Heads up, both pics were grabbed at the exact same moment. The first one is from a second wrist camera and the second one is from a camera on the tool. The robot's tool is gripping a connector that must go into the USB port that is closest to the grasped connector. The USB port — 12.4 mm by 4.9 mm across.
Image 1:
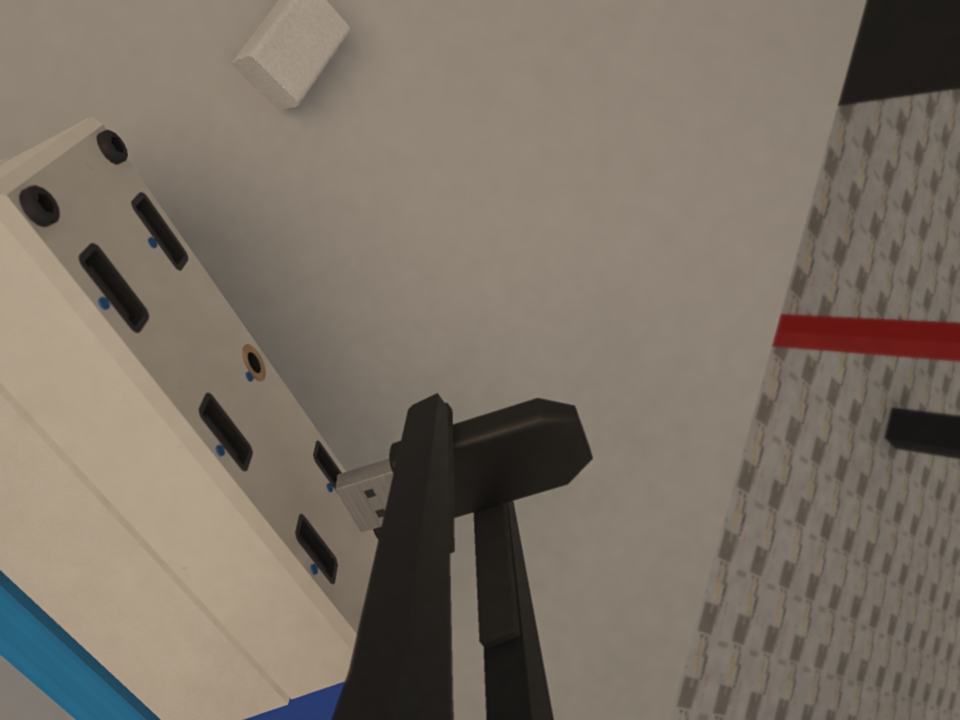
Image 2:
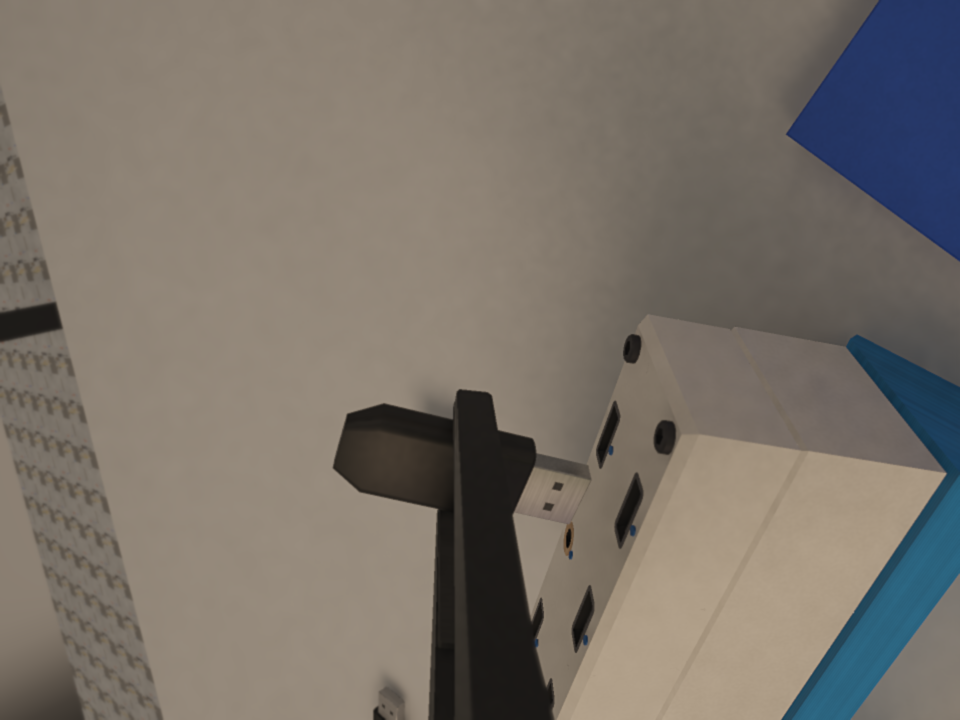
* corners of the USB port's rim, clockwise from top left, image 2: x=636, y=477, x=641, y=495, x=620, y=543, x=616, y=525
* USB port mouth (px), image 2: x=628, y=510
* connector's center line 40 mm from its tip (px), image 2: x=378, y=449
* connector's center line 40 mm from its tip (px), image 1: x=546, y=443
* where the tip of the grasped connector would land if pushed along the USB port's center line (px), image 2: x=618, y=500
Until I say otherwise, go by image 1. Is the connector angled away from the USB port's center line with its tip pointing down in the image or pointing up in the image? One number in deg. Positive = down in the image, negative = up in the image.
-3.9
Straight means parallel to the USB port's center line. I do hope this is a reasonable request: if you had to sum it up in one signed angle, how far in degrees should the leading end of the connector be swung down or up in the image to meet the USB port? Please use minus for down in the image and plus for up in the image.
-3.9°
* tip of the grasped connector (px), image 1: x=349, y=503
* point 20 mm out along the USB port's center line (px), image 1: x=410, y=513
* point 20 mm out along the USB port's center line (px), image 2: x=525, y=495
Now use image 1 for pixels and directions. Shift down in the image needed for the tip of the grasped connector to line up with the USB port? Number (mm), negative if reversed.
5.9
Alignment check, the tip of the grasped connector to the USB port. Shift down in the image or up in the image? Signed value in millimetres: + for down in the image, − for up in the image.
5.9
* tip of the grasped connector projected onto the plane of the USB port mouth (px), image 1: x=313, y=517
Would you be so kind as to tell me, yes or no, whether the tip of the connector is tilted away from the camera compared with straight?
No
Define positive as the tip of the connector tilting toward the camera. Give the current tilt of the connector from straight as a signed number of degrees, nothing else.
3.3
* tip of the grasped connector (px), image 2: x=579, y=495
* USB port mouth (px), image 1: x=317, y=549
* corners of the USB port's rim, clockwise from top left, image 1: x=302, y=518, x=334, y=561, x=331, y=579, x=298, y=536
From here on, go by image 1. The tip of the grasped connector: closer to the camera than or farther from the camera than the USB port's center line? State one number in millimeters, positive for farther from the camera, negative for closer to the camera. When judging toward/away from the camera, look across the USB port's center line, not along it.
3.0
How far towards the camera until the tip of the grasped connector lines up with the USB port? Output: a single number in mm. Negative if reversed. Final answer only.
3.0
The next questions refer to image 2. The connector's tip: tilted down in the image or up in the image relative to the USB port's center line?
down
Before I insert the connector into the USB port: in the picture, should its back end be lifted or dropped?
Dropped
